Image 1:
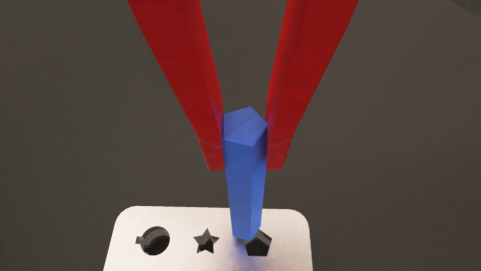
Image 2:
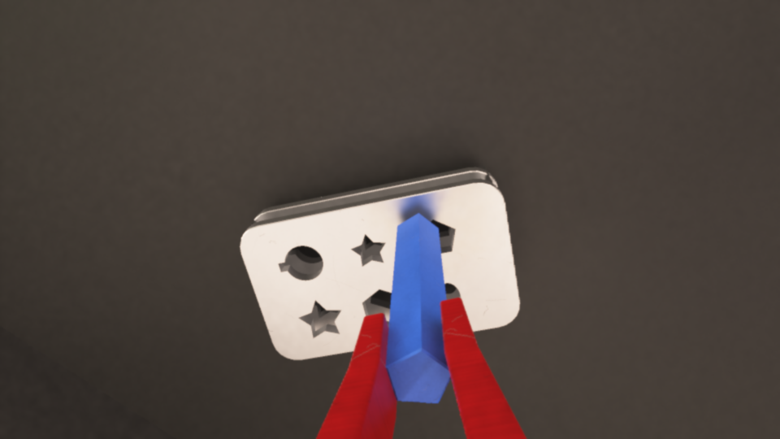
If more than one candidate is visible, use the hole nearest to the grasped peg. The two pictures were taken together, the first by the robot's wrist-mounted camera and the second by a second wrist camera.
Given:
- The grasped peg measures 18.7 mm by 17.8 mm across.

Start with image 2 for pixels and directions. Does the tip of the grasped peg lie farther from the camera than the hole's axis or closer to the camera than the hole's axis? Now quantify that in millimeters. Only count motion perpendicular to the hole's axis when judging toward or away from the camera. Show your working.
Image 2: tip at [417, 232], hole at [436, 238]
Image 1: tip at [245, 227], hole at [257, 243]
Let g be the gap along the axis, d the offset away from image 2's camera, and s the offset to the right in image 2
s ≈ -8.9 mm
In image 2 it looks -3.6 mm out along the axis: 0.4 g + 0.91 d + 0.04 s = -3.6
In image 1 it looks 8.7 mm out along the axis: 0.28 g - 0.96 d - 0.03 s = 8.7
Solving: g = 7.1 mm, d = -6.7 mm
Final answer: closer, 6.7 mm
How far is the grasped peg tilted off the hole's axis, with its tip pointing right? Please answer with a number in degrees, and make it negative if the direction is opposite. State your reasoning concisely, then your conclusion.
Tip at [417, 232]
50 mm back along its center line: [417, 283]
If it were straight, that would be at [418, 285]
The difference has a component of 0.7 px left
At about 2.71 px/mm, that's 0.7 / 2.71 = 0.3 mm
Its rear end leans asin(0.3 / 50) = 0° that way
Final answer: 0
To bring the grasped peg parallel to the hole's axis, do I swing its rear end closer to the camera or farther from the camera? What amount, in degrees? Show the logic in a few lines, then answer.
If it were straight, the grasped peg would be seen about 23° from end-on
It's seen about 22° from end-on
Its rear end leans 23 - 22 = 1° closer to the camera, so its tip points farther from the camera
Final answer: farther, 1°
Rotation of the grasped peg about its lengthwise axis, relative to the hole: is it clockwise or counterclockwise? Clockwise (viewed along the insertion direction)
clockwise
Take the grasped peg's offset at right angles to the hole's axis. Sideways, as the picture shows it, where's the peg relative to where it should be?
Too far left
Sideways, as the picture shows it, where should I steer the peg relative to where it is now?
Further right
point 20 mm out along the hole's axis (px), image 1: [258, 232]
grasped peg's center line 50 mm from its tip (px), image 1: [244, 192]
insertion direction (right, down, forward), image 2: [0.04, -0.37, 0.93]
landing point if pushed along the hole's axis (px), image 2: [417, 226]
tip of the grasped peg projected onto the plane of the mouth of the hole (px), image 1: [245, 230]
